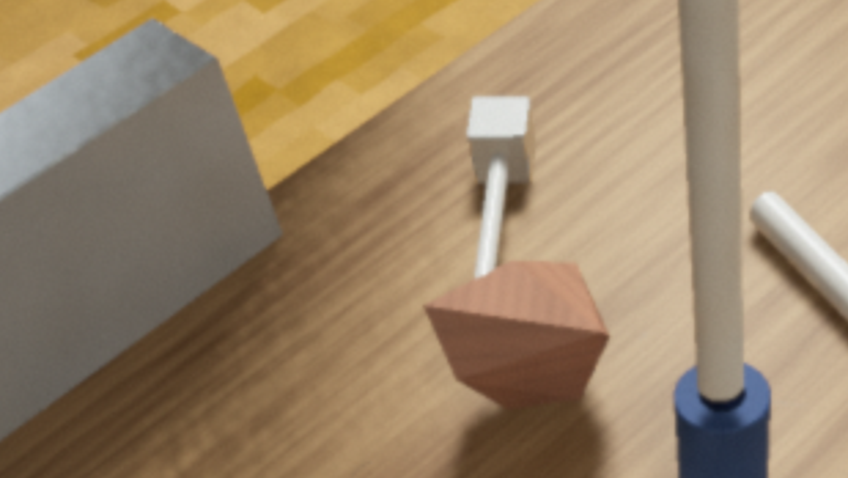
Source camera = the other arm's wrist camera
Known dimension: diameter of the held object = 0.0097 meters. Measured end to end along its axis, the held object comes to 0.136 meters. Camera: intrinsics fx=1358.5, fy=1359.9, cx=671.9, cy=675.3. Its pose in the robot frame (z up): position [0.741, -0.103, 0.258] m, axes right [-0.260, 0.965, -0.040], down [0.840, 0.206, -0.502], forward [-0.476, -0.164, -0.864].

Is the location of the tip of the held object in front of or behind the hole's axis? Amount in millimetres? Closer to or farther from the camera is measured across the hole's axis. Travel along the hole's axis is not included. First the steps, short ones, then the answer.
Lower end at (720, 383), hole at (722, 394)
Gap along the axis ≈ 6.3 mm
Pushed straight in, it lands at (720, 404)
Its miss has a component of 9.7 px toward the viewer
Scale that way ≈ 3.62 px/mm
Offset = 9.7 / 3.62 = 2.7 mm
So: 2.7 mm in front
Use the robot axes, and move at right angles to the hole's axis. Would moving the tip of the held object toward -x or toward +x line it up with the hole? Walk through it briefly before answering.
Move to the right ≈ 0.3 mm, along [-0.25, 0.97, 0.00]
Move away from the viewer ≈ 2.7 mm, along [-0.97, -0.25, 0.00]
x: 0.3 × -0.25 + 2.7 × -0.97 = -2.7 mm
So: -x
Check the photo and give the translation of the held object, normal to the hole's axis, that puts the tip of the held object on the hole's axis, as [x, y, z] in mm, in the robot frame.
[-2.7, -0.4, 0.0]
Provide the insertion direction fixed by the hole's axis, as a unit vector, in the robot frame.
[0.00, 0.00, -1.00]
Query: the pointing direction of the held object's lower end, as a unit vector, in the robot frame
[0.07, 0.03, -1.00]
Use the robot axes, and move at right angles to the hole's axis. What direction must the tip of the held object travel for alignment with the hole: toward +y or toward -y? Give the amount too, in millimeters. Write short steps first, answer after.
Move to the right ≈ 0.3 mm, along [-0.25, 0.97, 0.00]
Move away from the viewer ≈ 2.7 mm, along [-0.97, -0.25, 0.00]
y: 0.3 × 0.97 + 2.7 × -0.25 = -0.4 mm
So: 0.4 mm -y
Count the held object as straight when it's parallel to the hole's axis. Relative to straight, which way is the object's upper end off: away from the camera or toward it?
Its upper end is off away from the camera.
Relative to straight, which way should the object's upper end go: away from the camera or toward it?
Its upper end should go toward the camera.
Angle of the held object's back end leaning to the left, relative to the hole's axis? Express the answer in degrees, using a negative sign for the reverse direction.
+1
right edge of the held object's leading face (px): (744, 382)
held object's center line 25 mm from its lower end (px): (717, 285)
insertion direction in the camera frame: [0.04, 0.50, 0.86]
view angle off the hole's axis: 42°
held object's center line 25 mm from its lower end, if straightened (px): (719, 293)
